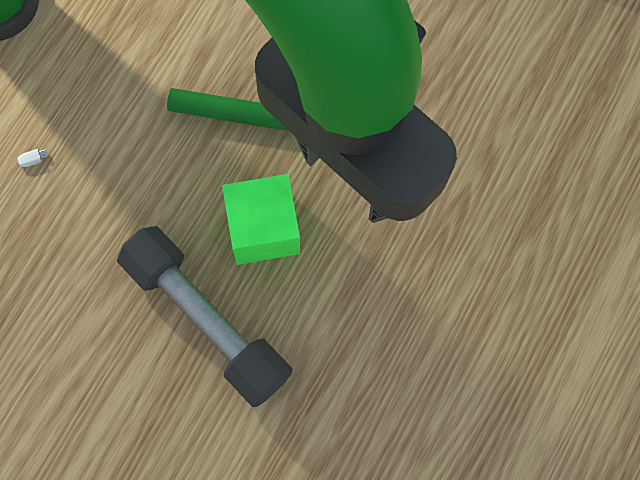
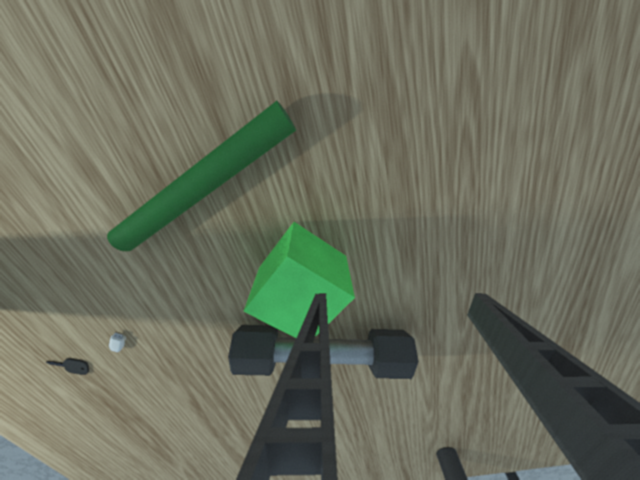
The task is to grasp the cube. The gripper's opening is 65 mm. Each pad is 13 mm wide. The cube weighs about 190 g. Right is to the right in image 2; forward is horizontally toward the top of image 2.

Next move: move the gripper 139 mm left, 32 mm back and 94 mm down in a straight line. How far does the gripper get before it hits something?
About 106 mm
